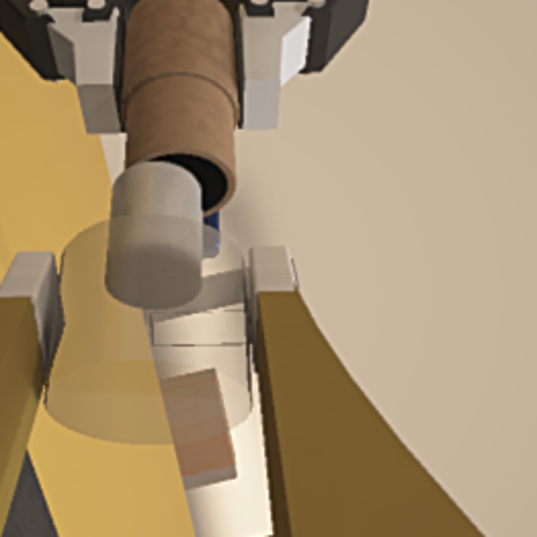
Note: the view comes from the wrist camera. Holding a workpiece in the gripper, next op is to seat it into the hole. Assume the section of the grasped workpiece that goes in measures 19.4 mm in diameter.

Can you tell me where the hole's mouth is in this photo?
[180, 186]
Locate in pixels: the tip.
[156, 190]
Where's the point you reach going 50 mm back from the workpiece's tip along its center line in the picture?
[149, 402]
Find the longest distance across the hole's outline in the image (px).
94 px
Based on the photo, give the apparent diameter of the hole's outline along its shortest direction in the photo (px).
62 px
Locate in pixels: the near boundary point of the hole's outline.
[181, 153]
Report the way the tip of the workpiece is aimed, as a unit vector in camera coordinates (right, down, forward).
[-0.02, -0.84, 0.54]
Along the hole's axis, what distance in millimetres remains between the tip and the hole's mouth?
8.0 mm
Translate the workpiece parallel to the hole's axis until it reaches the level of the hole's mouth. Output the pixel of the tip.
[157, 163]
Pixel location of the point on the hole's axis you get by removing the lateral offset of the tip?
[180, 213]
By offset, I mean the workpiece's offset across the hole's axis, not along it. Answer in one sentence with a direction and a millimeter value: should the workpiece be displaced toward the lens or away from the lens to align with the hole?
It should be displaced 7.8 mm away from the lens.
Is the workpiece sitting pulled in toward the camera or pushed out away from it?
Pulled in toward the camera, 7.8 mm.
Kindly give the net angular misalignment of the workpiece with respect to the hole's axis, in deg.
1°
